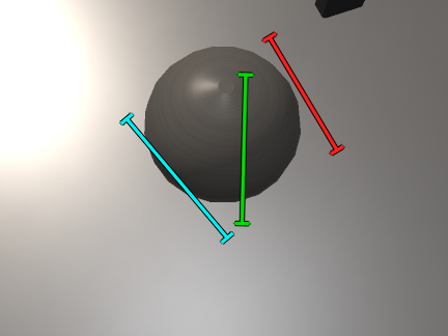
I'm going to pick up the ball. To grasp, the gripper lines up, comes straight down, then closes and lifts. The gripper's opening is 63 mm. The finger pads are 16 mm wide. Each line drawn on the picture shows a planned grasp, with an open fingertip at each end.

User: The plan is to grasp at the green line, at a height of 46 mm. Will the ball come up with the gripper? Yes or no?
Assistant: No
